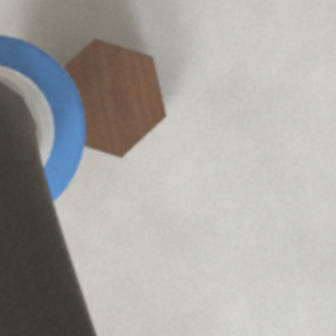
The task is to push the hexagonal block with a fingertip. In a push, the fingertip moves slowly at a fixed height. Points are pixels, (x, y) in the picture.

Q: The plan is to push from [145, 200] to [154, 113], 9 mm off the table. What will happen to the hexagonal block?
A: It slides, and turns counterclockwise by about 30° (seen from above).
